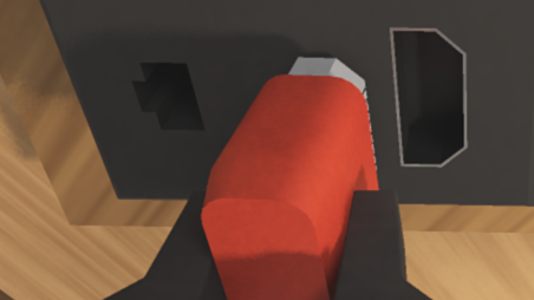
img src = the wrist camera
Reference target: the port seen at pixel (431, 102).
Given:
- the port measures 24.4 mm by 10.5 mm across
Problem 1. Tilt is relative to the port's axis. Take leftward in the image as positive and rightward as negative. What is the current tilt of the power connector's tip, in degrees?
-4°

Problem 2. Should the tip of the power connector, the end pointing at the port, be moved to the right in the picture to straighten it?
No

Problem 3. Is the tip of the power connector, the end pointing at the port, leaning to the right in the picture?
Yes

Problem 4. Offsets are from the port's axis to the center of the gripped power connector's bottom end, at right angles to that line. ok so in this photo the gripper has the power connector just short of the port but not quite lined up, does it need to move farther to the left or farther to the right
farther to the right

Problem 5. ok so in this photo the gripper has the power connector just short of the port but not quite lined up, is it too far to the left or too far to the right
too far to the left

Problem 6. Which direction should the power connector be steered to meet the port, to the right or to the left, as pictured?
It should be steered to the right.

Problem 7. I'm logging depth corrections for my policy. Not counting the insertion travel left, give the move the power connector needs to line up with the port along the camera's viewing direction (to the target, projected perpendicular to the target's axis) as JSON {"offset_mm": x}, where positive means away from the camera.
{"offset_mm": -7.0}

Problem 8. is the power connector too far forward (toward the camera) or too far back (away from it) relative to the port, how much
too far back, 7.0 mm

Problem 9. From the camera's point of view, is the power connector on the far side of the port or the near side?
The far side
